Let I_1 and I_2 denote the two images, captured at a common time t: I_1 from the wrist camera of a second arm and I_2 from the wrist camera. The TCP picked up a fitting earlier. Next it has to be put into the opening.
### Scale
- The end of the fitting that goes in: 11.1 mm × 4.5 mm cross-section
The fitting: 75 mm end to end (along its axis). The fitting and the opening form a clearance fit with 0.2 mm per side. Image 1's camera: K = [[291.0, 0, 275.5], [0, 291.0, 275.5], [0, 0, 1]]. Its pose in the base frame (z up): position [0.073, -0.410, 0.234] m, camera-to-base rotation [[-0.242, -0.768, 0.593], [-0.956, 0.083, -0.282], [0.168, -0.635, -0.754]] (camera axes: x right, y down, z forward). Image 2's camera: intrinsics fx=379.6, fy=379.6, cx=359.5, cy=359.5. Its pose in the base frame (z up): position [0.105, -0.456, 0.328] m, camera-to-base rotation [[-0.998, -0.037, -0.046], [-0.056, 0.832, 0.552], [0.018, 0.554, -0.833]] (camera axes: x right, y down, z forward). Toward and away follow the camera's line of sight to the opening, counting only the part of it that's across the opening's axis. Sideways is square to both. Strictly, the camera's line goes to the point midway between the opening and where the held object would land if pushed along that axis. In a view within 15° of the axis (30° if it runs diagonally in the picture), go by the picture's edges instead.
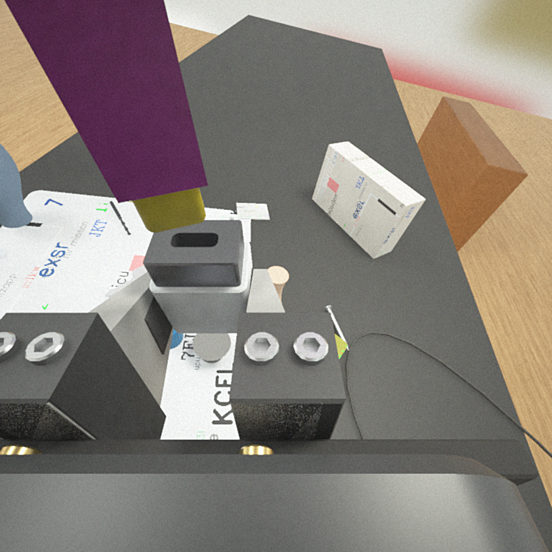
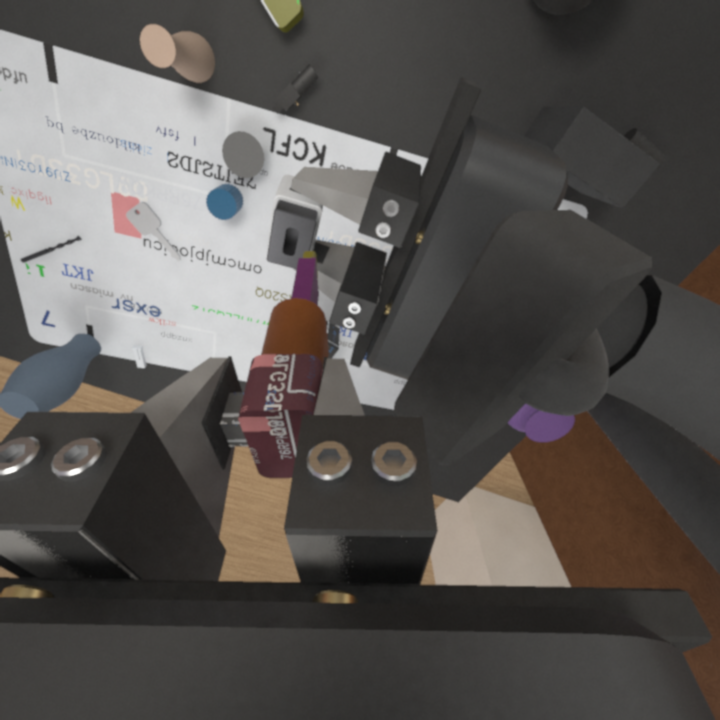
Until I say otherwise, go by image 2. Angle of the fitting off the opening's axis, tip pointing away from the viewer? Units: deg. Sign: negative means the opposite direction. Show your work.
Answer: If it were straight, the fitting would be seen about 30° from end-on
It's seen about 31° from end-on
Its rear end leans 31 - 30 = 1° away from the viewer, so its tip points toward the viewer
Answer: -1
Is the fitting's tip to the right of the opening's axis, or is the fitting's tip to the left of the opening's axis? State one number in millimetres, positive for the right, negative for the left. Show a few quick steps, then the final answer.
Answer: Tip at (310, 264), opening at (290, 242)
Gap along the axis ≈ 14.2 mm
Pushed straight in, it lands at (313, 245)
Its miss has a component of 23.5 px to the right
Scale that way ≈ 2.69 px/mm
Offset = 23.5 / 2.69 = 8.7 mm
Answer: 8.7
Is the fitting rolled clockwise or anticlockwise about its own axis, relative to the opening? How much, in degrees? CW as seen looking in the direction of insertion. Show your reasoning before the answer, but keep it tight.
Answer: Across its tip, its midline runs from (304, 264) to (317, 264)
Matched to the opening, that would run from (304, 262) to (316, 265)
So it's rolled about 17° anticlockwise
Answer: Anticlockwise, 17°
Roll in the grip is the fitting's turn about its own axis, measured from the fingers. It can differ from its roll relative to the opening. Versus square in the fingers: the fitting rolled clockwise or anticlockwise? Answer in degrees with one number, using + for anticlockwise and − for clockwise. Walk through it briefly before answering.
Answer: Across its tip, its midline runs from (304, 264) to (317, 264)
Square in the fingers, that would run from (304, 264) to (317, 264)
So it's rolled about 0°
Answer: 0
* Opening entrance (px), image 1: (194, 239)
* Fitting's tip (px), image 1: (176, 220)
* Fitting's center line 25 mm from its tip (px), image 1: (116, 62)
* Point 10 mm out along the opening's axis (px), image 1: (184, 207)
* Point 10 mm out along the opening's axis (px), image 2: (287, 255)
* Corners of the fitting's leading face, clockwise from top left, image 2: (303, 250), (315, 250), (318, 277), (306, 277)
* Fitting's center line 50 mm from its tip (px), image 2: (296, 364)
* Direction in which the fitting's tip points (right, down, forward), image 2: [-0.02, -0.70, 0.71]
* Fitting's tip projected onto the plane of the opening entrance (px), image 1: (193, 267)
